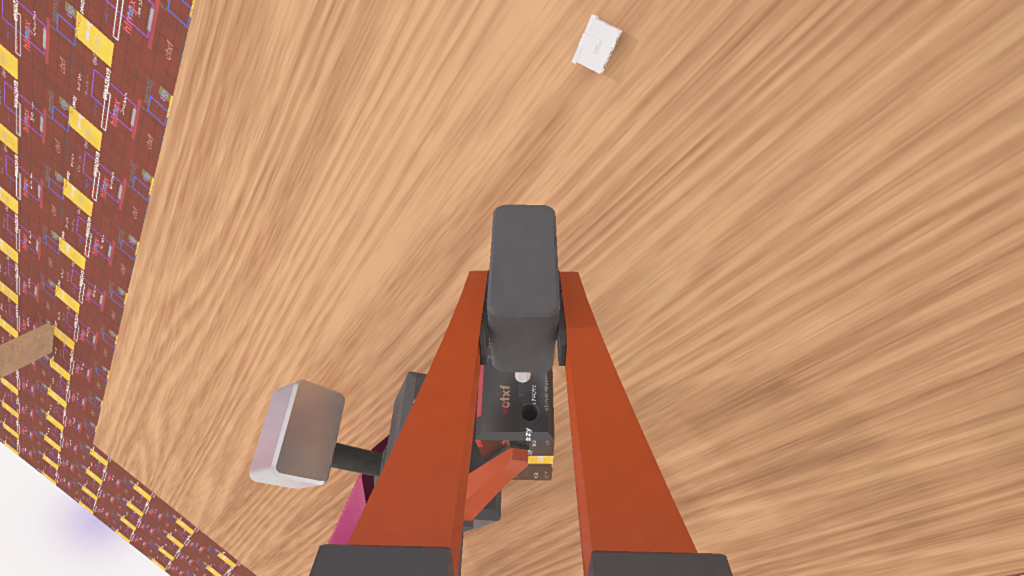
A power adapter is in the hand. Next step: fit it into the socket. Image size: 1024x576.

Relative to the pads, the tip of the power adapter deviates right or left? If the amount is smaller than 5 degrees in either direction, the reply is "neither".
neither
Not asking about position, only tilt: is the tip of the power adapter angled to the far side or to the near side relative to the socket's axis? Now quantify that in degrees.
near side, 5.6 degrees
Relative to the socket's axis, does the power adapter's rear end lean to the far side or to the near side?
far side
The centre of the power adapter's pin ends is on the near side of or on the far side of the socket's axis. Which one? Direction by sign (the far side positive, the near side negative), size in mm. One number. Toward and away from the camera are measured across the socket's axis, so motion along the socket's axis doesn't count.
1
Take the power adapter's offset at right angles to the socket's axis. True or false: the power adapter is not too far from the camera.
False
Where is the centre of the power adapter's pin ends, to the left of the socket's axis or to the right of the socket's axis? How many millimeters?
left, 1 mm
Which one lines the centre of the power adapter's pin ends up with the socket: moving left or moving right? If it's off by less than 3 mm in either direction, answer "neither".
neither
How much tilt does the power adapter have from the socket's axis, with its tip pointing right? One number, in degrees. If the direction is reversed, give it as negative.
-2.6
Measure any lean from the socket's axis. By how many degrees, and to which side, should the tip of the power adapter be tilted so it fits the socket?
2.6° to the right
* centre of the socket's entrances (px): (529, 384)
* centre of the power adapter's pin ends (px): (522, 347)
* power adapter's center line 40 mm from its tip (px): (523, 256)
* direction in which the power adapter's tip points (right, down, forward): [0.01, 0.62, 0.78]
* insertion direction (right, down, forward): [0.05, 0.54, 0.84]
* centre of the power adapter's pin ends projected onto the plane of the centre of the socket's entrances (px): (525, 381)
